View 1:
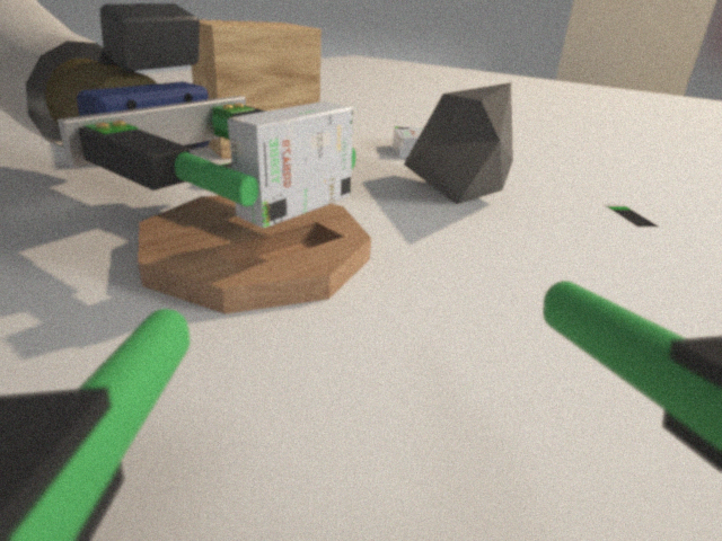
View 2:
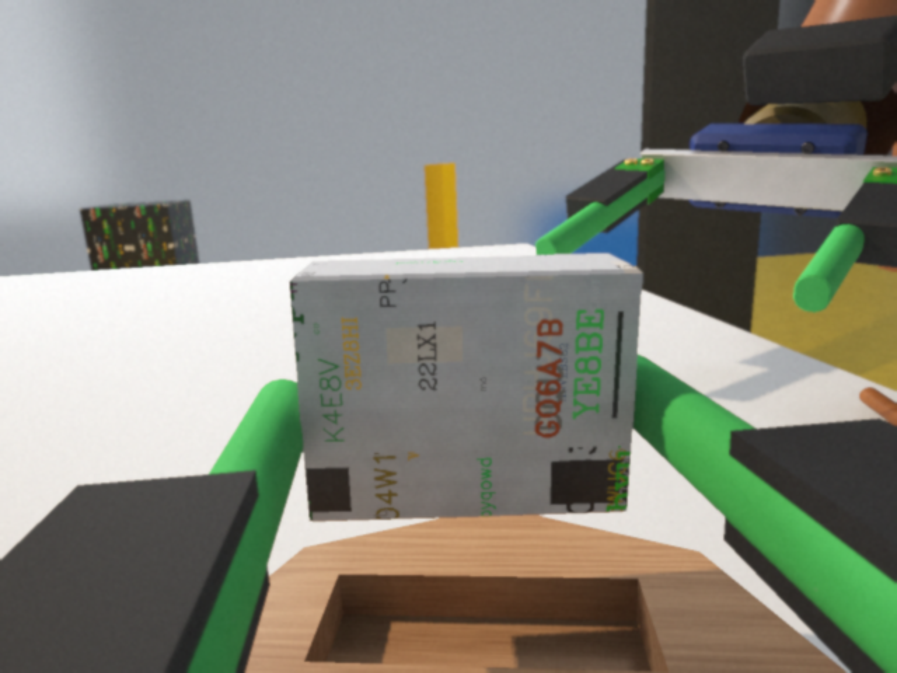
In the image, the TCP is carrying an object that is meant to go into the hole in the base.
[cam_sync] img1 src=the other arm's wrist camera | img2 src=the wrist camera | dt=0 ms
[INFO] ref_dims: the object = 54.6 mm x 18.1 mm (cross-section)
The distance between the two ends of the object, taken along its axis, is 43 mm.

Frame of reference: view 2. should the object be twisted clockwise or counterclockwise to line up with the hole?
clockwise
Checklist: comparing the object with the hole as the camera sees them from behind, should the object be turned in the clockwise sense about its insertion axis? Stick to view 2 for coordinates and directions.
Yes
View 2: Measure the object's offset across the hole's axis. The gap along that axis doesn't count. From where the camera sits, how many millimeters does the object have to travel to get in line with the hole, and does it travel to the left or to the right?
2.4 mm, to the right
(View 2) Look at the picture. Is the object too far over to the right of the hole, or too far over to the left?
left
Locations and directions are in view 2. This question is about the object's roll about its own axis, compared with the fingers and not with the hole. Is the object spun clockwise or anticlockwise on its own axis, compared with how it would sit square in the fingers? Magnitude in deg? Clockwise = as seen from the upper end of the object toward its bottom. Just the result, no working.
4.1° clockwise
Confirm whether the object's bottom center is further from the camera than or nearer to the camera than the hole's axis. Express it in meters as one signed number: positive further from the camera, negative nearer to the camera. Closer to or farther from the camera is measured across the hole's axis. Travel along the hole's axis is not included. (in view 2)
0.0076
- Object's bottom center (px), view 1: [296, 206]
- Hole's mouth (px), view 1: [283, 243]
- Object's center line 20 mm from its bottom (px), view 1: [295, 164]
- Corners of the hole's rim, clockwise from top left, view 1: [215, 250], [316, 221], [344, 236], [241, 269]
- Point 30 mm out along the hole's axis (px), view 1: [281, 184]
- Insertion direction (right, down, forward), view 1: [-0.06, 0.88, 0.47]
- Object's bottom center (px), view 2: [466, 492]
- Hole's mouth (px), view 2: [483, 617]
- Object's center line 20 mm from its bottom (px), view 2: [465, 391]
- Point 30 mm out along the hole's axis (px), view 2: [478, 467]
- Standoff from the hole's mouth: 0.0211 m
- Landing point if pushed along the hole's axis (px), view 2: [469, 590]
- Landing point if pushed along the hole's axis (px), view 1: [296, 247]
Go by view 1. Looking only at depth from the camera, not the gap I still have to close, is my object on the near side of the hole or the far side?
It's on the near side.
